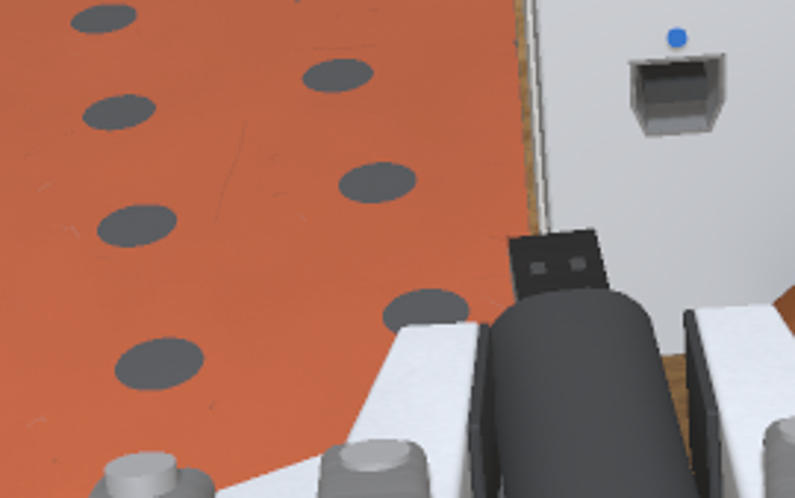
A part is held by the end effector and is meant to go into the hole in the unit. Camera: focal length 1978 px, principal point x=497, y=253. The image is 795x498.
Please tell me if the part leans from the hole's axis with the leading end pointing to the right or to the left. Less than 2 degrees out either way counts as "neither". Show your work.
Leading end at x=553, y=265
30 mm back along its center line: x=596, y=474
If it were straight, that would be at x=577, y=475
The difference has a component of 17.9 px to the right
At about 12.73 px/mm, that's 17.9 / 12.73 = 1.4 mm
Its tail end leans asin(1.4 / 30) = 3° that way, so its leading end points to the left
Answer: left

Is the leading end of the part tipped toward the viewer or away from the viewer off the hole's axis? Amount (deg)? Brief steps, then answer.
If it were straight, the part would be seen about 34° from end-on
It's seen about 34° from end-on
Its tail end leans 34 - 34 = 0°
Answer: 0 degrees

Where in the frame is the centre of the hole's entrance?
x=677, y=96

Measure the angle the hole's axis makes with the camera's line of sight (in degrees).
29

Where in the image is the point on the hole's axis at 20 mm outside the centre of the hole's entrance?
x=703, y=199

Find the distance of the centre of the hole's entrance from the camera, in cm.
20.2 cm

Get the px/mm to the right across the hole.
9.9

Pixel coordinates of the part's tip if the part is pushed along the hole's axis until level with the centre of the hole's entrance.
x=537, y=127

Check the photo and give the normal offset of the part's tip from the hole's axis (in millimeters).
14.6
